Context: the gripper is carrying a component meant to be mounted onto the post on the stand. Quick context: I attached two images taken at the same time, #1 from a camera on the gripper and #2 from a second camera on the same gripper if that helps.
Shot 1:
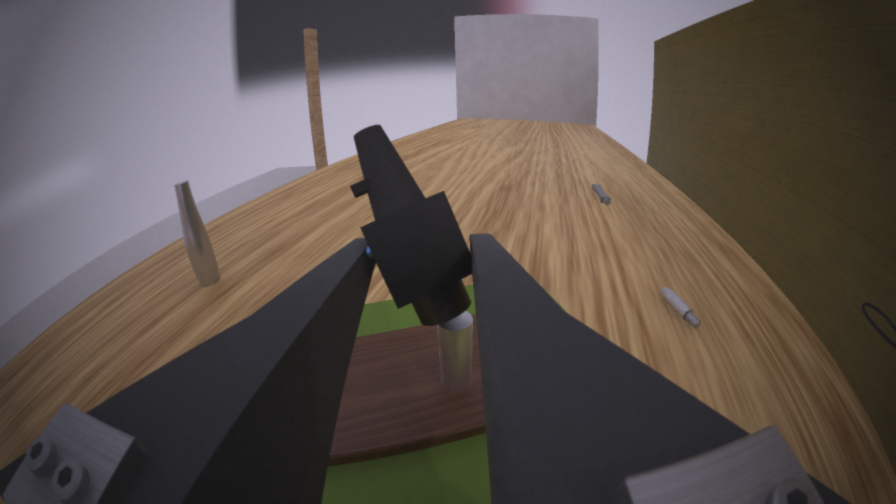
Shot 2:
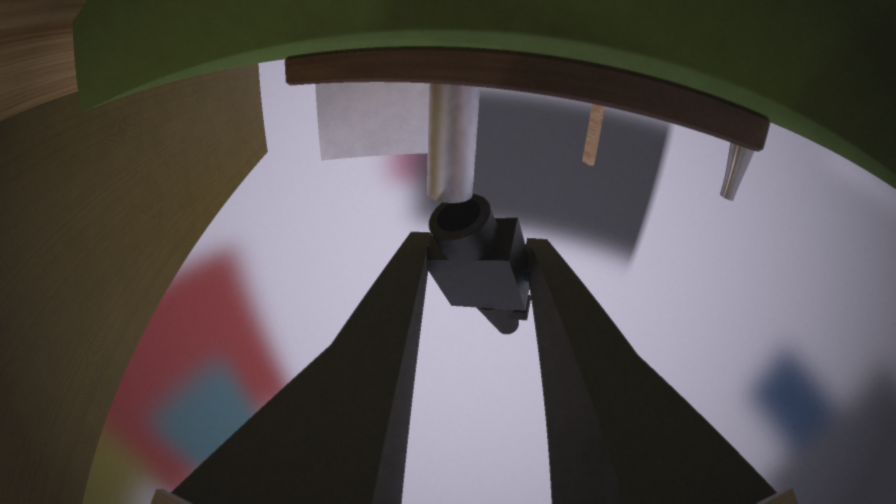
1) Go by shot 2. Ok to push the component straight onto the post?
No. Swing the component's tail end 21.5° left and 16.2° towards the camera, pivoting on its leading end. Move the component 0.2 cm left and 0.2 cm away from the camera. Then slide it straight on.
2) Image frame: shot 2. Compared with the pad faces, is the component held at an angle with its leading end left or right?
left
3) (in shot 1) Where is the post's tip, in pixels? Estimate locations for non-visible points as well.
[454, 319]
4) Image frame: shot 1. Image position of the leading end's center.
[446, 312]
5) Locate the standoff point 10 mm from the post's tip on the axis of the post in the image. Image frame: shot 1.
[453, 291]
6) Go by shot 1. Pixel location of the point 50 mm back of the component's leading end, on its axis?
[375, 150]
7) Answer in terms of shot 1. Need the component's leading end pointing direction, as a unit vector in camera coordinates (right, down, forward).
[0.39, 0.91, 0.17]
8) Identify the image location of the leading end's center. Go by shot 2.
[458, 214]
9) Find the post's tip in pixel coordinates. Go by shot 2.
[449, 193]
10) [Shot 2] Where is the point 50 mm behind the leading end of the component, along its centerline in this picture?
[504, 316]
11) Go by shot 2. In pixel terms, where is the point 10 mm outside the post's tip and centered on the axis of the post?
[448, 229]
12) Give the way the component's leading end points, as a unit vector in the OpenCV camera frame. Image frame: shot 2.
[-0.33, -0.62, -0.71]
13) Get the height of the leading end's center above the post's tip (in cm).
0.4 cm
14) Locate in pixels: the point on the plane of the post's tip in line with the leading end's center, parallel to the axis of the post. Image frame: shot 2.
[459, 197]
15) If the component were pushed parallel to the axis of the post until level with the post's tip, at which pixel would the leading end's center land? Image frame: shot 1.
[446, 324]
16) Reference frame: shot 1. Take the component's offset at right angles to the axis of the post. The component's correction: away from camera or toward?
Away from the camera.
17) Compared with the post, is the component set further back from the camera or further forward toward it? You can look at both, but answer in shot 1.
Further forward
